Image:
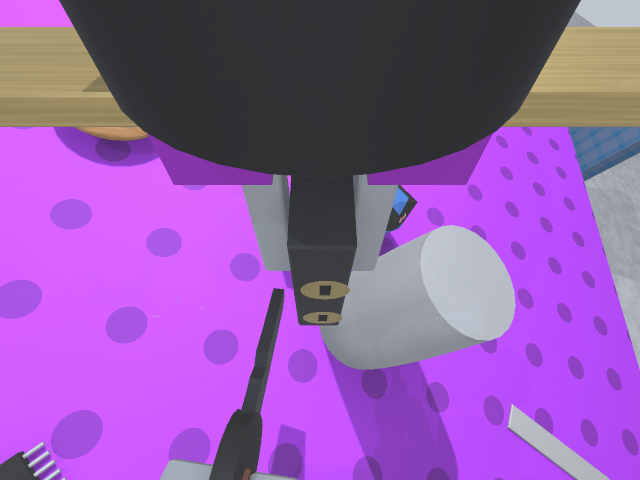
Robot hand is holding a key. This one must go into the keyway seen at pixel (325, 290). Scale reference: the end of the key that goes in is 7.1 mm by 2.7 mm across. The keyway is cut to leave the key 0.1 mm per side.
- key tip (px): (279, 290)
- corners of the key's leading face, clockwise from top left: (273, 288), (284, 289), (284, 293), (274, 292)
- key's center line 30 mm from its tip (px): (248, 421)
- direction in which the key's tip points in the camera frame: [0.13, -0.79, 0.61]
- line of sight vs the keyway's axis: 68.6°
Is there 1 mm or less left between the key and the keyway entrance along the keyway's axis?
yes
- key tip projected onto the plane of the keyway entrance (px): (279, 287)
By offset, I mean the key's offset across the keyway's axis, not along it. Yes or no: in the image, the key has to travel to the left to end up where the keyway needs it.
No
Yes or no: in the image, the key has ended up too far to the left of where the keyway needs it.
Yes
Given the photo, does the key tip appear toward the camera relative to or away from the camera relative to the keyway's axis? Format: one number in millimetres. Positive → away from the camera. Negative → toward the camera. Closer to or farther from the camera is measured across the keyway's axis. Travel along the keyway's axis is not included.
-1
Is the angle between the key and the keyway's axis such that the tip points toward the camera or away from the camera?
away
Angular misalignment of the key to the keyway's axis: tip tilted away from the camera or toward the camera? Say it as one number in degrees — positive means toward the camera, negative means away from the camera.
-7.0
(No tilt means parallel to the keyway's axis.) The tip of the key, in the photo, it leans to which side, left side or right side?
right
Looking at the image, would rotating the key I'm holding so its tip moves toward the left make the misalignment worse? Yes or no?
No
